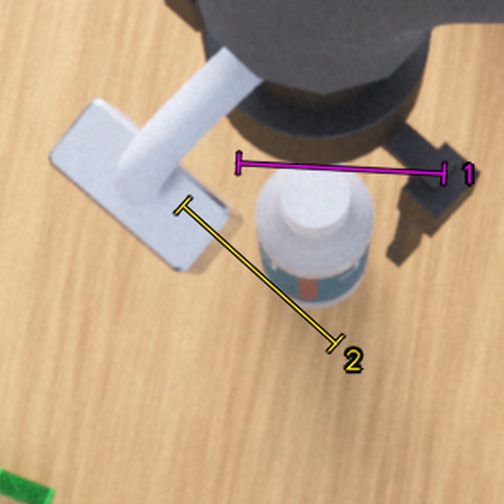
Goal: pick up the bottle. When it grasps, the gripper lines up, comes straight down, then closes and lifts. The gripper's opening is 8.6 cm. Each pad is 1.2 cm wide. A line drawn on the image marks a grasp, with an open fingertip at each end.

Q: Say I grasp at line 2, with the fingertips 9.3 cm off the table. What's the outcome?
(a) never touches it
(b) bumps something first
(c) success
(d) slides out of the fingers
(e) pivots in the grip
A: a
